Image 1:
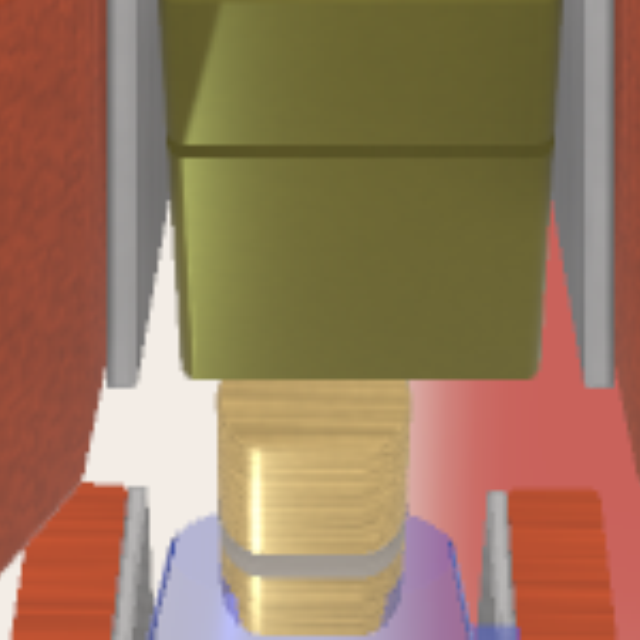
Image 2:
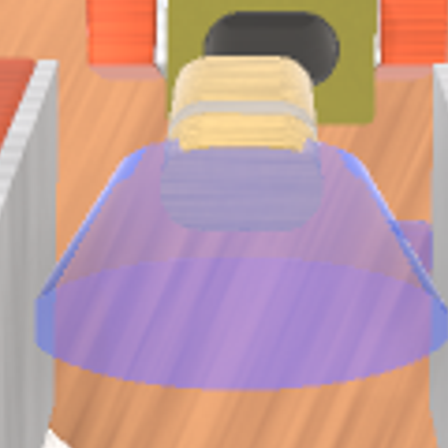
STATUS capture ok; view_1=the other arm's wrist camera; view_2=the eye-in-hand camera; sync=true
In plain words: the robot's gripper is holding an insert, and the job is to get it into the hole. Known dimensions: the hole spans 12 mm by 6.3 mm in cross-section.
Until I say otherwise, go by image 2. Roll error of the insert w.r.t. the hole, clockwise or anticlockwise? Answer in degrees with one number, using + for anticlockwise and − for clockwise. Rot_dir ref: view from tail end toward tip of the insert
0
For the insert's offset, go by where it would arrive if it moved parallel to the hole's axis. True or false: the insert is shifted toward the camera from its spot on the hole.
True
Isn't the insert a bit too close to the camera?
Yes
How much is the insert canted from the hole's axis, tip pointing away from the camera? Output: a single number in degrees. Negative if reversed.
0
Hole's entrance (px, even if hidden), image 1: [360, 250]
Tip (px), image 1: [314, 390]
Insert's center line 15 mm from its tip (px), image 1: [312, 538]
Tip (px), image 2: [243, 90]
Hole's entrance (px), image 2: [271, 49]
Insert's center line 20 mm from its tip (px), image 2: [241, 192]
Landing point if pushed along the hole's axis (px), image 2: [241, 44]
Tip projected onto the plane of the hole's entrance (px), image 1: [311, 258]
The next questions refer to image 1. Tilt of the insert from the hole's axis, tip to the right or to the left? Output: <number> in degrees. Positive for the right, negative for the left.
+1
